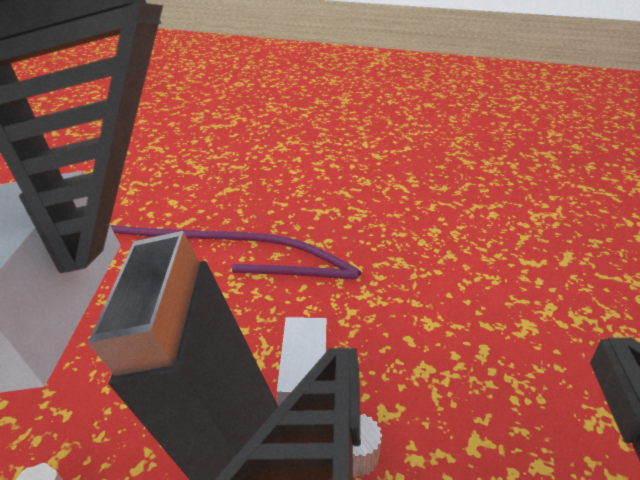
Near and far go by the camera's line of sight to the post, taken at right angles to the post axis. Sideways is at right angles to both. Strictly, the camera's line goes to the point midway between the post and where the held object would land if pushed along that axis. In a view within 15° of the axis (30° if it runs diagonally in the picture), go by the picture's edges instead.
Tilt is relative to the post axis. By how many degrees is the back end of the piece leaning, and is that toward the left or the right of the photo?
4°, toward the right.
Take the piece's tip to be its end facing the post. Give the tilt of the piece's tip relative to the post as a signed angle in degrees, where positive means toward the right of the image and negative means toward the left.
-4°
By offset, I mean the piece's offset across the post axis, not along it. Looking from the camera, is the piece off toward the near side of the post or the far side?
Near side
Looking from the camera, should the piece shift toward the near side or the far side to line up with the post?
Far side
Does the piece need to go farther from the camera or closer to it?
Farther from the camera, by 7.4 mm.
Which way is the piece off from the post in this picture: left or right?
left
